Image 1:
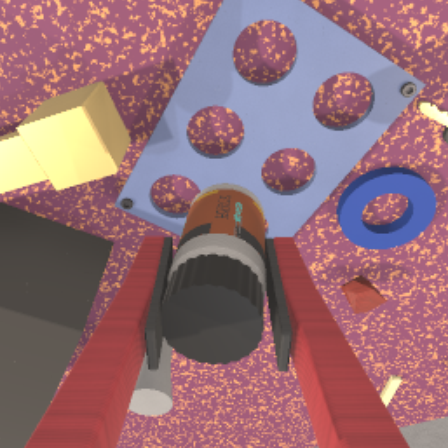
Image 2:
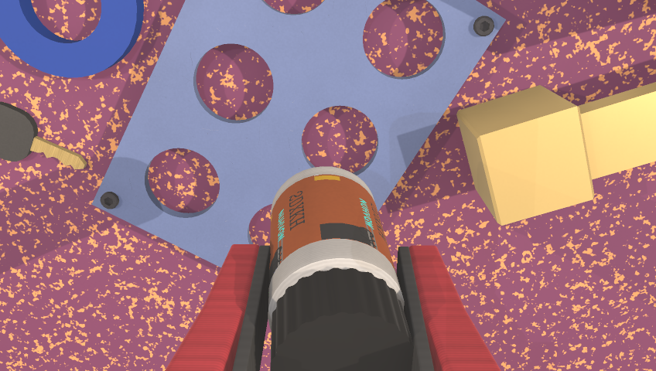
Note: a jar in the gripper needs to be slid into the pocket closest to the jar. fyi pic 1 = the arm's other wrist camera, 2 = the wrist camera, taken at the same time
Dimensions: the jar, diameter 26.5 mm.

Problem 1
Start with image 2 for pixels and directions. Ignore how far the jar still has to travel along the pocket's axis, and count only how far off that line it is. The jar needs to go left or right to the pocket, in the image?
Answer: Right
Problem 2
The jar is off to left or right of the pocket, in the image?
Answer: Left
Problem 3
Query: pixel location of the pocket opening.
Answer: [339, 143]
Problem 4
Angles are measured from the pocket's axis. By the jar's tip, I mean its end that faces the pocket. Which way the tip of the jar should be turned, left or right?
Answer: It should be turned to the right.
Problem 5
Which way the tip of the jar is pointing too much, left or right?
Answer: It points too much to the left.
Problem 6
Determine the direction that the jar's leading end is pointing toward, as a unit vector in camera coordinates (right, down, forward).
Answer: [-0.07, -0.47, 0.88]
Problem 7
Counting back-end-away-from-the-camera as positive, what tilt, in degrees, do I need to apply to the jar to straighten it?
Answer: -7 degrees
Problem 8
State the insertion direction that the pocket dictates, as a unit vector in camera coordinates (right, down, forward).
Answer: [0.00, -0.36, 0.93]
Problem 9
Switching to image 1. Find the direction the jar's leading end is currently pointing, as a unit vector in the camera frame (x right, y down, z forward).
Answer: [0.10, -0.44, 0.89]
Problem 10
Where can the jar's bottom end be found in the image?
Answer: [227, 214]
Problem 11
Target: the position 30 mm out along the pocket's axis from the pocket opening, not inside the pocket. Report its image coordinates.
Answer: [214, 163]
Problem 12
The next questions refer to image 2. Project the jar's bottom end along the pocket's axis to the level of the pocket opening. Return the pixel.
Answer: [325, 138]
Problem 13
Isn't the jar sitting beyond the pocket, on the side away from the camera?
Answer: No
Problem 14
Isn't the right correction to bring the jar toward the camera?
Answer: No
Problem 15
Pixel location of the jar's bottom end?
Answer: [323, 209]
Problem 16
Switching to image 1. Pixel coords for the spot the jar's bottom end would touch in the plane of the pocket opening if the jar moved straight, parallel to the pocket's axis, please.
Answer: [226, 137]
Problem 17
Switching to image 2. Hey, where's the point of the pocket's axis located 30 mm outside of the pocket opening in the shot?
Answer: [341, 171]
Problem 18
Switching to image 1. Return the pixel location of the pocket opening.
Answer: [215, 133]
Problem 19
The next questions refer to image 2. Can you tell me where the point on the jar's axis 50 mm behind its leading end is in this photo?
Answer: [341, 351]
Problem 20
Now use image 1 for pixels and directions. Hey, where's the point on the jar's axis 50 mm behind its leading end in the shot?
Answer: [212, 314]
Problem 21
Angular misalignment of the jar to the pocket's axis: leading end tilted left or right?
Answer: right
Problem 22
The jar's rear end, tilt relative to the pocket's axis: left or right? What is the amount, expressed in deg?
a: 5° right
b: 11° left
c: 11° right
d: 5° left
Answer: d
